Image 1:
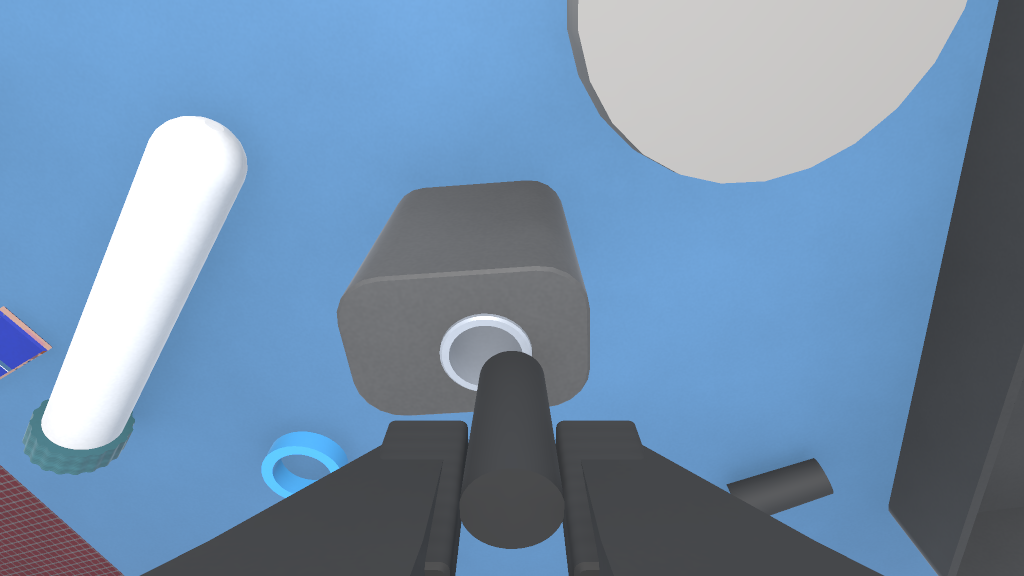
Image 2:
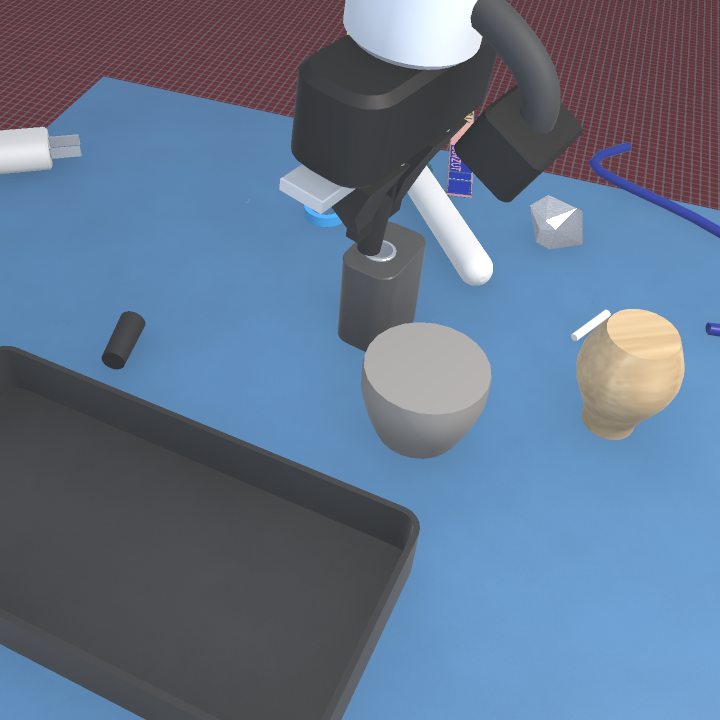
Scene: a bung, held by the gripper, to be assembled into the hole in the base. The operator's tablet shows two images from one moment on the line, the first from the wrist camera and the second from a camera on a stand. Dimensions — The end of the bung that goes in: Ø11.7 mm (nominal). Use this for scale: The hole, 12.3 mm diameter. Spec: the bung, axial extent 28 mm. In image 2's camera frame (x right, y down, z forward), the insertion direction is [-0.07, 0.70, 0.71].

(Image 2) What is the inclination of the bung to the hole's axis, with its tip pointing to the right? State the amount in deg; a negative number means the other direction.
-5
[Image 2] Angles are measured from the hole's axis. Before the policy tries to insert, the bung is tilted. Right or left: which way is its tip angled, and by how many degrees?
Left, 5 degrees
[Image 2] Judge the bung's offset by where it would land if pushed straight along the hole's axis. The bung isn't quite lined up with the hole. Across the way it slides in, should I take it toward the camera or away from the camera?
away
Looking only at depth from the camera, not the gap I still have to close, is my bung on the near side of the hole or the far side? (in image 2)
It's on the near side.
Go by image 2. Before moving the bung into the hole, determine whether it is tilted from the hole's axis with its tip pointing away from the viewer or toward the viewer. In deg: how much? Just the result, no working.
away, 3°
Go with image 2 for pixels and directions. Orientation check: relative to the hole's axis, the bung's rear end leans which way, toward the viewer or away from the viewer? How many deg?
toward, 3°
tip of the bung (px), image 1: [511, 379]
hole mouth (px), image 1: [485, 357]
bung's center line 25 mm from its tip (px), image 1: [511, 492]
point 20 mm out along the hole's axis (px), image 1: [479, 446]
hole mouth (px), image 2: [379, 249]
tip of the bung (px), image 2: [368, 248]
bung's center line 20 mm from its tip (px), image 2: [375, 214]
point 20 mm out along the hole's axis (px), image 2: [383, 213]
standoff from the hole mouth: 1.7 mm
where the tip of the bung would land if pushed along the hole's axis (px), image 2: [368, 250]
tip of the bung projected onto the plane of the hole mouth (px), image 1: [511, 373]
